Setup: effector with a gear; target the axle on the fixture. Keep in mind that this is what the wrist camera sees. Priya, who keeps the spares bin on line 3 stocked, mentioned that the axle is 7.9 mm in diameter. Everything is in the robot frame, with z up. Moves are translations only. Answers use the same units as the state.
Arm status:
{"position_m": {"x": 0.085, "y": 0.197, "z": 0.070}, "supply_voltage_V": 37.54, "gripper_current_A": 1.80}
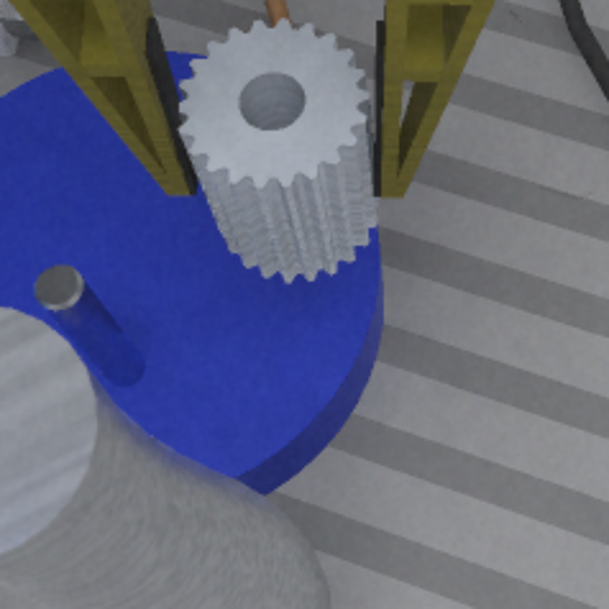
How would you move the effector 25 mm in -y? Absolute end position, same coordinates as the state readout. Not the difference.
{"x": 0.085, "y": 0.172, "z": 0.070}

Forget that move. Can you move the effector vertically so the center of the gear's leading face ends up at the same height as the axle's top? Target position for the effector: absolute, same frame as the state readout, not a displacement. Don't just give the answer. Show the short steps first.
Now at {"x": 0.085, "y": 0.197, "z": 0.070}
Move by {"x": 0.000, "y": 0.000, "z": -0.008}
x: 0.085 + 0.000 = 0.085
y: 0.197 + 0.000 = 0.197
z: 0.070 - 0.008 = 0.062
Answer: {"x": 0.085, "y": 0.197, "z": 0.062}
